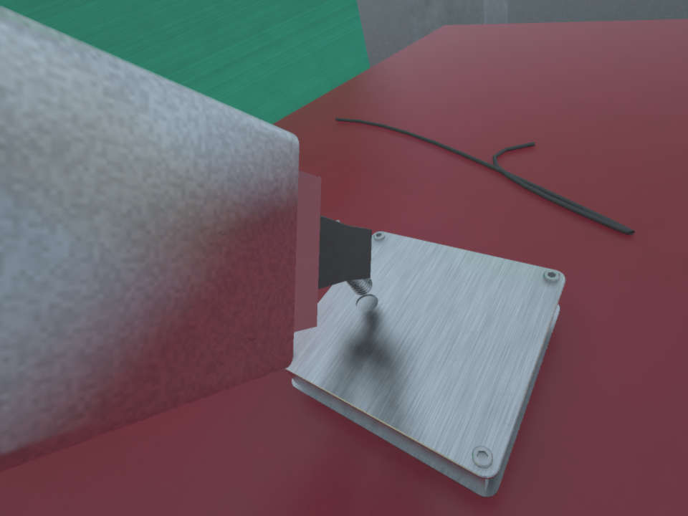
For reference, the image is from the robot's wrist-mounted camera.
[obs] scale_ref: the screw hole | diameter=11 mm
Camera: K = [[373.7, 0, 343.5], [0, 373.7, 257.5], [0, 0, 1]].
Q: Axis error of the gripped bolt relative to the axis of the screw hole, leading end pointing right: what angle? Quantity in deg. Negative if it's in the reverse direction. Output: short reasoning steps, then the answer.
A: Leading end at (363, 286)
10 mm back along its center line: (354, 274)
If it were straight, that would be at (358, 272)
The difference has a component of 4.4 px left
At about 2.24 px/mm, that's 4.4 / 2.24 = 2.0 mm
Its rear end leans asin(2.0 / 10) = 12° that way, so its leading end points right
So: 12

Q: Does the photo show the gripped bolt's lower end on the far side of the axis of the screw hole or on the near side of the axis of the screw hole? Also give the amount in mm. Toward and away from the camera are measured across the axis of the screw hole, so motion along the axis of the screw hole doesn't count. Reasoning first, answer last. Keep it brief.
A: Leading end at (363, 286), screw hole at (366, 302)
Gap along the axis ≈ 10.1 mm
Pushed straight in, it lands at (367, 300)
Its miss has a component of 1.6 px to the far side
Scale that way ≈ 1.58 px/mm
Offset = 1.6 / 1.58 = 1.0 mm
So: Far side, 1.0 mm

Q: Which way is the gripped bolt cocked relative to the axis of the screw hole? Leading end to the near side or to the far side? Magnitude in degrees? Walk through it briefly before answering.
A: Leading end at (363, 286)
10 mm back along its center line: (354, 274)
If it were straight, that would be at (358, 272)
The difference has a component of 1.1 px to the near side
At about 1.56 px/mm, that's 1.1 / 1.56 = 0.7 mm
Its rear end leans asin(0.7 / 10) = 4° that way, so its leading end points to the far side
So: Far side, 4°
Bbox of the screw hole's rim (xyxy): [355, 294, 378, 311]
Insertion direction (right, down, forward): [0.26, 0.71, 0.66]
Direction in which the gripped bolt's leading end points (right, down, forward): [0.42, 0.59, 0.69]
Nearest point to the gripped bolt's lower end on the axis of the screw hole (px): (362, 288)
